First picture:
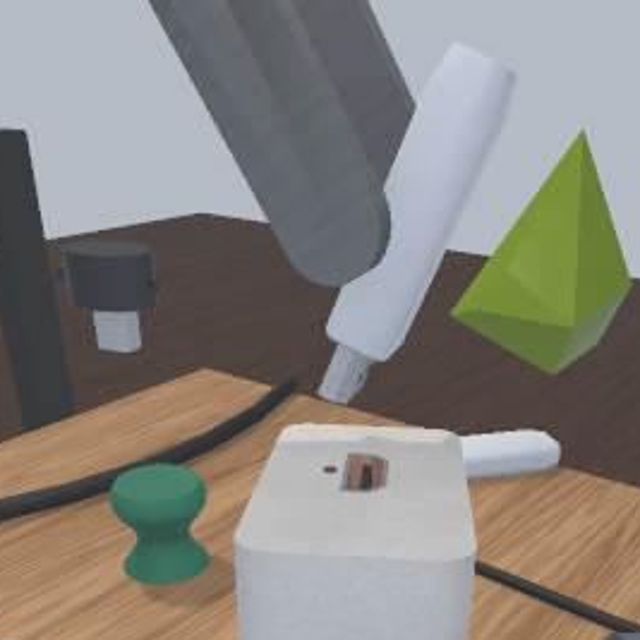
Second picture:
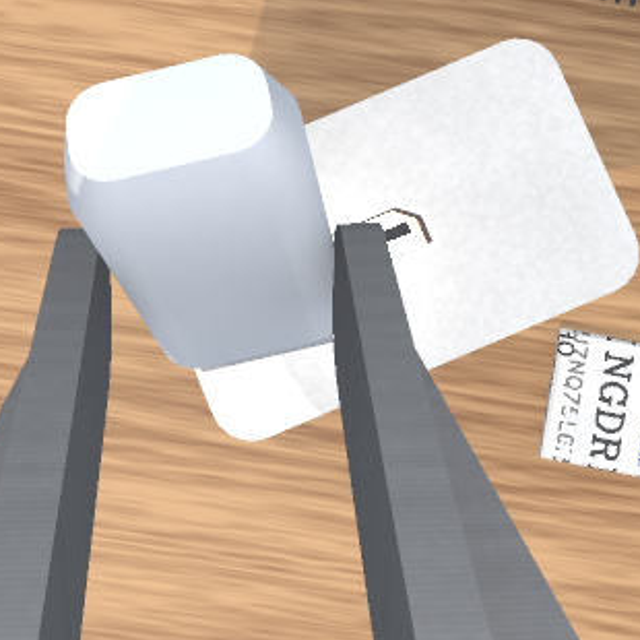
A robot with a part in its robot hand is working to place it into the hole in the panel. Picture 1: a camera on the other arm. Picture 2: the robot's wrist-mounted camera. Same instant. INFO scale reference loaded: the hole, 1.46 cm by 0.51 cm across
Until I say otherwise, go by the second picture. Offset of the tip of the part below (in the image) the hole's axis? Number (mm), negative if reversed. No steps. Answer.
9.8
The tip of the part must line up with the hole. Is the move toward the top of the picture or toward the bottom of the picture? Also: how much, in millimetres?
9.8 mm up
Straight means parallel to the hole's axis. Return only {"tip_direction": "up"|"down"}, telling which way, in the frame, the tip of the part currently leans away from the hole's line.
{"tip_direction": "down"}
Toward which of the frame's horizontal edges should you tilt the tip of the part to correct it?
Toward the top edge
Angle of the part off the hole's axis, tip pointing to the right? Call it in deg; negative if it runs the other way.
6
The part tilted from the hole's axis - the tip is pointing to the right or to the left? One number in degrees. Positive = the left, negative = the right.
-6
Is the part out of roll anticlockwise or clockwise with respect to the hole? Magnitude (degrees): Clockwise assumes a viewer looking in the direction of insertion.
10° clockwise
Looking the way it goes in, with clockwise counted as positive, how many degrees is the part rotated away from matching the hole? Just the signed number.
+10
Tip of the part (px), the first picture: (341, 390)
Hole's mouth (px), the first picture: (365, 472)
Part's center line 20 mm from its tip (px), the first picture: (394, 271)
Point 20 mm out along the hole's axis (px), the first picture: (370, 336)
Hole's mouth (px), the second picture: (363, 245)
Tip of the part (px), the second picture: (264, 337)
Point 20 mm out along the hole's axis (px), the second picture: (368, 241)
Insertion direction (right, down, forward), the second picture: [0.05, 0.11, 0.99]
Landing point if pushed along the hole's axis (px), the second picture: (268, 334)
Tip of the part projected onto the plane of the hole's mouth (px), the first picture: (340, 441)
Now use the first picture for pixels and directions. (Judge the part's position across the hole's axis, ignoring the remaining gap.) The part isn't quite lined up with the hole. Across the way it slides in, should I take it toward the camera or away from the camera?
toward
